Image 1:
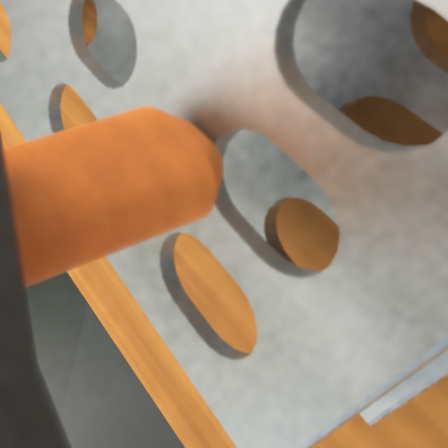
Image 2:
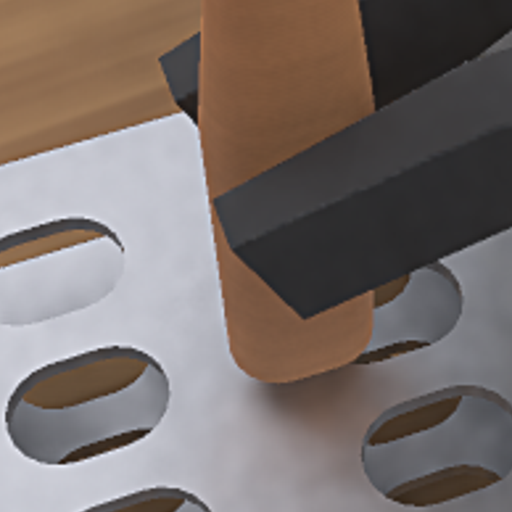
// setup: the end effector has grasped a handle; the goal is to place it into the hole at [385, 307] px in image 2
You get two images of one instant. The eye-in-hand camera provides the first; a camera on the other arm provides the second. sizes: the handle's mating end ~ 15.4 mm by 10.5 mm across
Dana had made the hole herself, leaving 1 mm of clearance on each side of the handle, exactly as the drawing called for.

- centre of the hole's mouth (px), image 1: (265, 201)
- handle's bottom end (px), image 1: (194, 153)
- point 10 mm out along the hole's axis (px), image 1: (189, 225)
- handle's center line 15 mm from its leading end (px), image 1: (88, 189)
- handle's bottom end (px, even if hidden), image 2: (302, 350)
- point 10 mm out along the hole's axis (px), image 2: (381, 257)
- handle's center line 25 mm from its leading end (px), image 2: (294, 223)
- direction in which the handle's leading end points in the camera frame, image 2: [-0.07, 0.49, 0.87]
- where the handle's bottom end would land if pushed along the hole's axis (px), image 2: (302, 352)
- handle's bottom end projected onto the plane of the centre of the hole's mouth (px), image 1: (196, 152)

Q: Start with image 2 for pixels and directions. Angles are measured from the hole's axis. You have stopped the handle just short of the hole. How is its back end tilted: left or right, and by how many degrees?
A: Right, 3°

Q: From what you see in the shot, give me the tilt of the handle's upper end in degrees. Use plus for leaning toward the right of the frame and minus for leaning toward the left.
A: 3°

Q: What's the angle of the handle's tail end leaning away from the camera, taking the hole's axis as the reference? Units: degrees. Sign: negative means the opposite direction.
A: -2

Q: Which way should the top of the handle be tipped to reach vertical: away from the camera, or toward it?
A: away

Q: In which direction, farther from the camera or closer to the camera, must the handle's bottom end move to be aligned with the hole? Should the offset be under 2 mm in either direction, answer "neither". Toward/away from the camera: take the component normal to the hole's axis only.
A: farther

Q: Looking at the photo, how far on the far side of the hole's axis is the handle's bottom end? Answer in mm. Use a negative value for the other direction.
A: -4

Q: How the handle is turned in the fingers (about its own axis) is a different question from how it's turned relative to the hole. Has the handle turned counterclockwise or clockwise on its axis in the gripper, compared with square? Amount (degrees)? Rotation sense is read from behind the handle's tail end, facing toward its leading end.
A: 0 degrees
